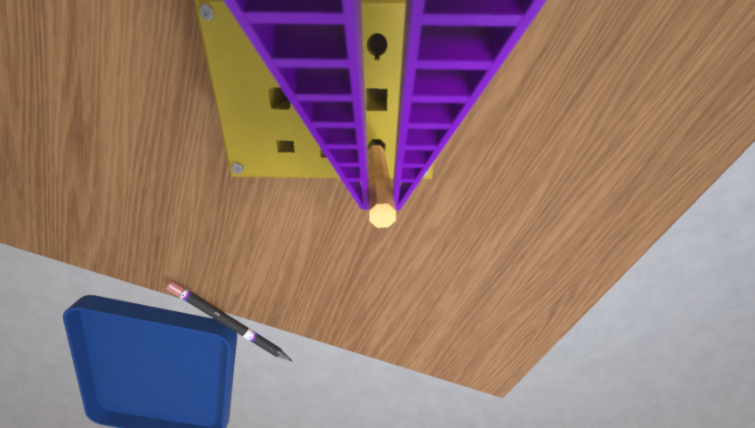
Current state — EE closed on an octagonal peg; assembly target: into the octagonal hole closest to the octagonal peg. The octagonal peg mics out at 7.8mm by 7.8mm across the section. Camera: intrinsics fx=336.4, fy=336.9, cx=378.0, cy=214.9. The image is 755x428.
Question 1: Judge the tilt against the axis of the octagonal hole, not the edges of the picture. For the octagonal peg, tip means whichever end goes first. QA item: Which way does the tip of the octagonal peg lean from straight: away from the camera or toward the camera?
The tip leans 1.6° away from the camera.

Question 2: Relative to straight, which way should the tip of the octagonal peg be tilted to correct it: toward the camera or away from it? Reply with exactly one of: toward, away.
toward

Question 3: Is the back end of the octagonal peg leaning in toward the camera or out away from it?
toward

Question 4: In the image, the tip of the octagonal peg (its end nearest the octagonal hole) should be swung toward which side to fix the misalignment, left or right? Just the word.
right

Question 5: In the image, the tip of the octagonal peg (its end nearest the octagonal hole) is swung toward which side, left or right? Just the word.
left

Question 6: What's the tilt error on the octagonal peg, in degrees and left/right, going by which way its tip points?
2.6° left
